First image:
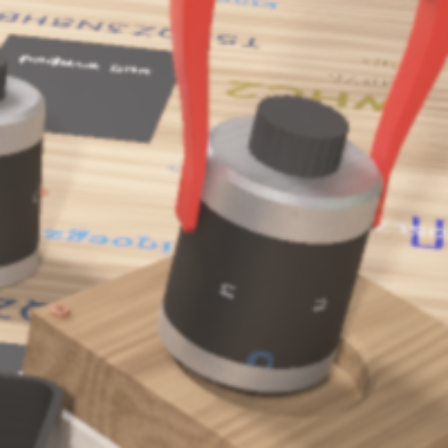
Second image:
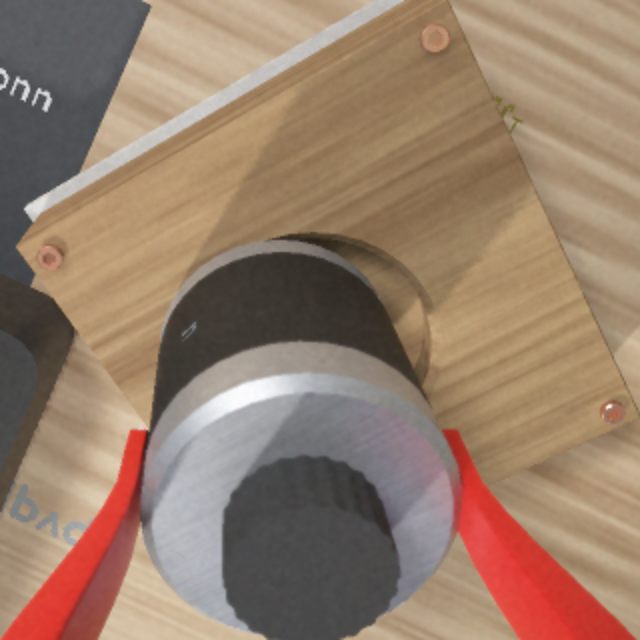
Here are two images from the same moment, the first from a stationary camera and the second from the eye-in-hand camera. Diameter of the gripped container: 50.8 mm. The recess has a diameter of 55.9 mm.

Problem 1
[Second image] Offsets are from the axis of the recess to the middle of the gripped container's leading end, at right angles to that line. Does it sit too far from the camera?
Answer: No.
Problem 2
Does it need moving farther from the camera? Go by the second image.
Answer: Yes.
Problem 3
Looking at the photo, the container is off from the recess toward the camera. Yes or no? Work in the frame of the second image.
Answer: Yes
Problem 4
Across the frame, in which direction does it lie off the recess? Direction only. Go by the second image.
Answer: left
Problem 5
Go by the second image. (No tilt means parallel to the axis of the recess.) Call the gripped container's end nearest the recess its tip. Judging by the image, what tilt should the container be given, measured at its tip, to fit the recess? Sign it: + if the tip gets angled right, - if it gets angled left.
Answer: 2°
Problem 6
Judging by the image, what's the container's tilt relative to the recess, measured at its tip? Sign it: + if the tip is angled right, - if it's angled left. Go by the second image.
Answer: -2°
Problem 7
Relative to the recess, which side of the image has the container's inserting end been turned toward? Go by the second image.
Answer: Left
